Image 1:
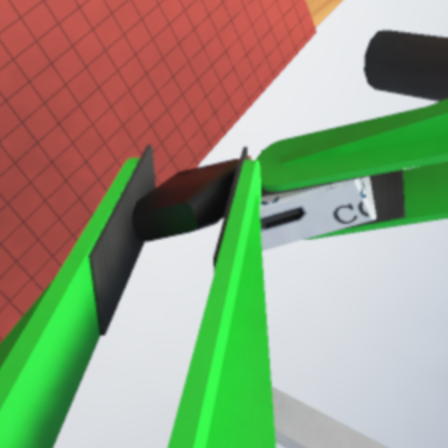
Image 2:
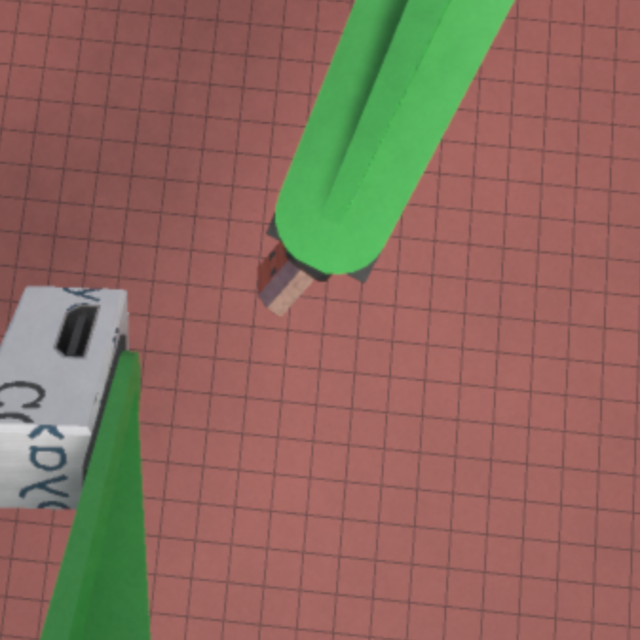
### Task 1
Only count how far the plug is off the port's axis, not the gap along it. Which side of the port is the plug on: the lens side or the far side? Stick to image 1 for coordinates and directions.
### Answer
the lens side

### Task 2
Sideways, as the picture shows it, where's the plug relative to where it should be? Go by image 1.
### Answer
Too far left

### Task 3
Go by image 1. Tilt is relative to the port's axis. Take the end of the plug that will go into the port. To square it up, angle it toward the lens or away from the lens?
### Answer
Toward the lens

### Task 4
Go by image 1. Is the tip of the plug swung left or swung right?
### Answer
It's swung right.
